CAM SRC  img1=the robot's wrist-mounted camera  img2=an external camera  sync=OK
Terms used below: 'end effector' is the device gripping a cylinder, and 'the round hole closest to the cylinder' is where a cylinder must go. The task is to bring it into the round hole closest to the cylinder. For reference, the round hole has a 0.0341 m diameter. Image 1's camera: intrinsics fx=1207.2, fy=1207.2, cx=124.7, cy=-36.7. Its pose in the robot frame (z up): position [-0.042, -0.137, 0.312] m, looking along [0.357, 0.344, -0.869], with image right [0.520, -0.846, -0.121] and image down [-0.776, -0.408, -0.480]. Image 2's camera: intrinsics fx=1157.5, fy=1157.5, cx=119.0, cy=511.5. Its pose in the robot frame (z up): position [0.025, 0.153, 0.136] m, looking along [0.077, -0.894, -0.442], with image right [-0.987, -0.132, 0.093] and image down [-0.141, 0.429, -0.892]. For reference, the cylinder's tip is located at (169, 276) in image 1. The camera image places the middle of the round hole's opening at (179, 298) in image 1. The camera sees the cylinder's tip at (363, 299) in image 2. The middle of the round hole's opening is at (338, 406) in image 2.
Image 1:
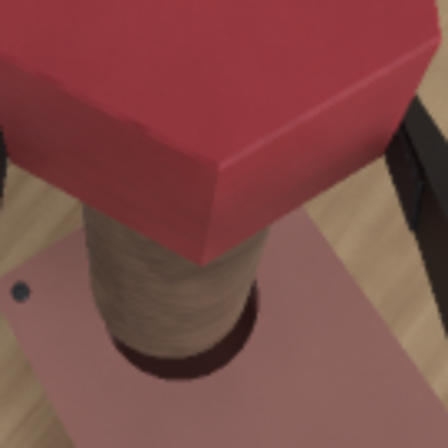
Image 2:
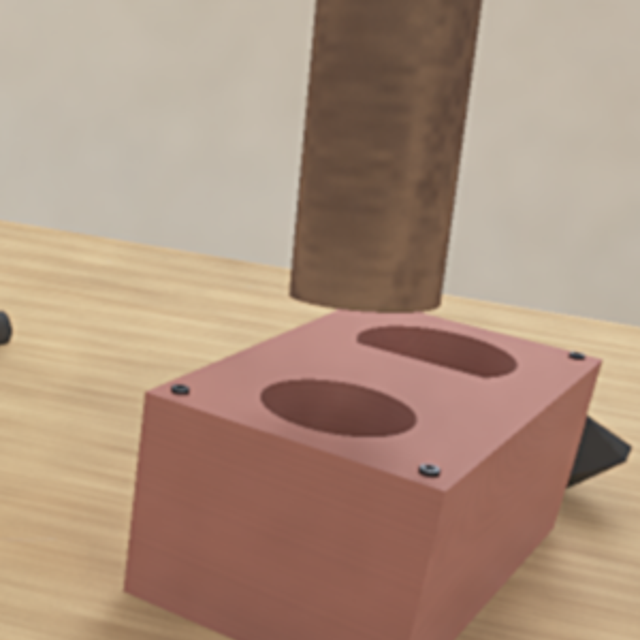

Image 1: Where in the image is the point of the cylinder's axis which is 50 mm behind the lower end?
(177, 195)
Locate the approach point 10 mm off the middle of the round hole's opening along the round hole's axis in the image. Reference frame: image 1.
(175, 286)
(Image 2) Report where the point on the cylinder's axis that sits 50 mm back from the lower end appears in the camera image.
(393, 40)
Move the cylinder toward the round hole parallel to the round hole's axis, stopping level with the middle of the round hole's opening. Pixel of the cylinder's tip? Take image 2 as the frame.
(343, 406)
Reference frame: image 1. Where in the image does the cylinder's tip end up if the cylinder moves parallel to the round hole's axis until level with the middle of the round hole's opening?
(179, 304)
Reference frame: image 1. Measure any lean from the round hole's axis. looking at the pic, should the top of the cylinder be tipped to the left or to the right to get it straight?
left
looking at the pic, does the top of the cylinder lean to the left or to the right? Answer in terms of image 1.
right
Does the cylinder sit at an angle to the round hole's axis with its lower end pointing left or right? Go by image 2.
Right
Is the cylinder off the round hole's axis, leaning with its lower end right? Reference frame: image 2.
Yes
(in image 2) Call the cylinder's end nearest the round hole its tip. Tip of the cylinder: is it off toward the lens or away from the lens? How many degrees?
Toward the lens, 5°
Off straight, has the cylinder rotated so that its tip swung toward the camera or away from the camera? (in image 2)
Toward the camera
